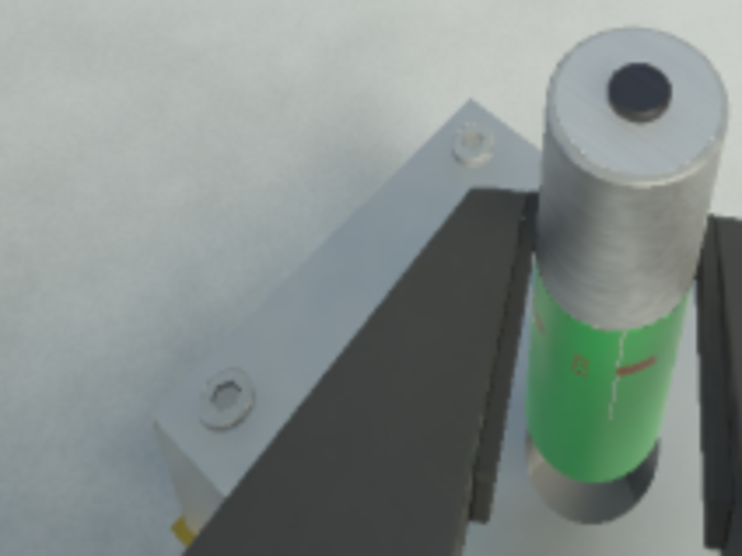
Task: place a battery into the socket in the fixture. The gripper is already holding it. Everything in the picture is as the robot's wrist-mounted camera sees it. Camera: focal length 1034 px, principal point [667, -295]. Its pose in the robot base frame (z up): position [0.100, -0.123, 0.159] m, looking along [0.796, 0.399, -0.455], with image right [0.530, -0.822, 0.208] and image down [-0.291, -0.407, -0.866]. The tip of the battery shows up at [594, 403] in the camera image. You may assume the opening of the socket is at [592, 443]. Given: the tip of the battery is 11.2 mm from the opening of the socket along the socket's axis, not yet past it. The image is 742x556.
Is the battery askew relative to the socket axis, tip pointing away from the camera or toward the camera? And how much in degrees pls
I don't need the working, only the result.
Toward, 1.2 degrees
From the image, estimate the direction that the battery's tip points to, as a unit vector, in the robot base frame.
[0.13, -0.04, -0.99]
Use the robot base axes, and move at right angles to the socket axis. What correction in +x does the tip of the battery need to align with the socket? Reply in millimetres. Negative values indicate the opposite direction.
0.9
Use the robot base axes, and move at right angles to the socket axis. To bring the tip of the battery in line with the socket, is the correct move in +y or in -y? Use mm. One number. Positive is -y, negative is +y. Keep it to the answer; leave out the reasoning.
0.4
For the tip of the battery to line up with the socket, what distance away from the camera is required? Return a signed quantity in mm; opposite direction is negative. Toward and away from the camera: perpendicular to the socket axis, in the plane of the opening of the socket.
0.7
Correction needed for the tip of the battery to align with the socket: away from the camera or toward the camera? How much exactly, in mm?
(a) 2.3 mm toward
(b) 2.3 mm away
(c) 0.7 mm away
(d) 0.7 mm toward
c
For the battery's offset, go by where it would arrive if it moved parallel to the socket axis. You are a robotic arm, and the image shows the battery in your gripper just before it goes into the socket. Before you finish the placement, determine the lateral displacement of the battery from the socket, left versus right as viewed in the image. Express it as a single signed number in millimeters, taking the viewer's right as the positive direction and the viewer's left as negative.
-0.7 mm
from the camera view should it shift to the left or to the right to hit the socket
to the right
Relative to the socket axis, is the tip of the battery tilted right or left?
Right
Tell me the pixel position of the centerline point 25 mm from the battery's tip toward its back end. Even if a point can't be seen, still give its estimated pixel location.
[613, 272]
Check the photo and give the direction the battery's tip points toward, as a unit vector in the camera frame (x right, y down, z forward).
[-0.11, 0.84, 0.54]
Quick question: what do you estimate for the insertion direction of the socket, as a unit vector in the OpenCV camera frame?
[-0.13, 0.82, 0.56]
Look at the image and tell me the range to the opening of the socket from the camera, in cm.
14.0 cm
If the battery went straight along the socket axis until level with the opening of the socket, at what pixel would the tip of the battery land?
[585, 448]
